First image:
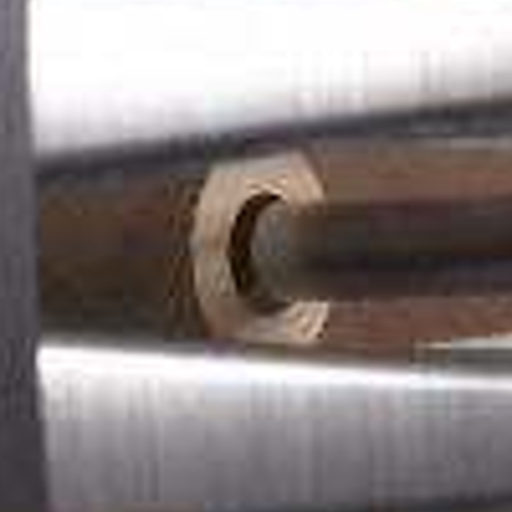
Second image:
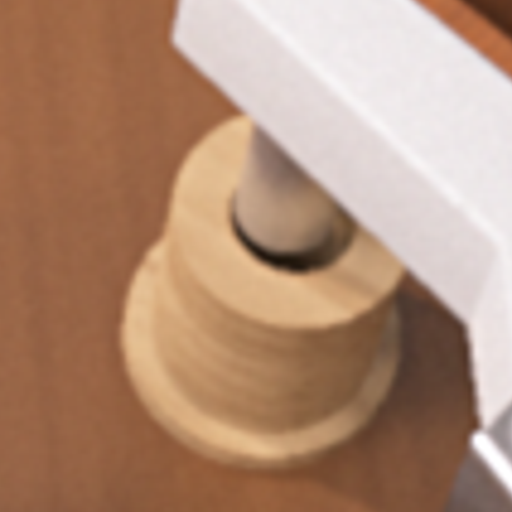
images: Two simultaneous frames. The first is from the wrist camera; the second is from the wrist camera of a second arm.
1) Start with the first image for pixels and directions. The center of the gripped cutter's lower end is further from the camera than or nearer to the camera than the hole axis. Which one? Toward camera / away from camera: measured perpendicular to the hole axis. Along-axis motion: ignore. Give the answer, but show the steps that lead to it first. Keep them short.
The first image: leading end at [274, 252], hole at [267, 254]
The second image: leading end at [284, 210], hole at [293, 216]
Let g be the gap along the axis, d the offset away from the first image's camera, and s the offset downward in the first image
s ≈ -0.2 mm
In the first image it looks 0.7 mm out along the axis: 0.78 g + 0.63 d = 0.7
In the second image it looks -0.8 mm across the axis (right is positive): -0.89 d + 0.47 s = -0.8
Solving: g = 0.3 mm, d = 0.8 mm
=> Further
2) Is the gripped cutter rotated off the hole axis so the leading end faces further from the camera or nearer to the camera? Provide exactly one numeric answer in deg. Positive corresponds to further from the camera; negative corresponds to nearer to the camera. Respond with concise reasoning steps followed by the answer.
If it were straight, the gripped cutter would be seen about 51° from end-on
It's seen about 51° from end-on
Its tail end leans 51 - 51 = 0°
=> 0
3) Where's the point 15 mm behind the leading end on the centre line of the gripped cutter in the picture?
[412, 247]
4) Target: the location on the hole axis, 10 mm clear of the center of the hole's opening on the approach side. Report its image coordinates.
[357, 251]
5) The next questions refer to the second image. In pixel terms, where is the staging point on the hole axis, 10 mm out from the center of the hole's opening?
[308, 159]
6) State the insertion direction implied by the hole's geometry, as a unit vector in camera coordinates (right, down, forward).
[-0.06, 0.56, 0.82]
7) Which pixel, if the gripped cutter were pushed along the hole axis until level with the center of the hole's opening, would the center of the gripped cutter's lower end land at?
[284, 210]
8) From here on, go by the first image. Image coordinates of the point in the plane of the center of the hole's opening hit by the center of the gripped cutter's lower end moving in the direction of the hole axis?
[273, 252]
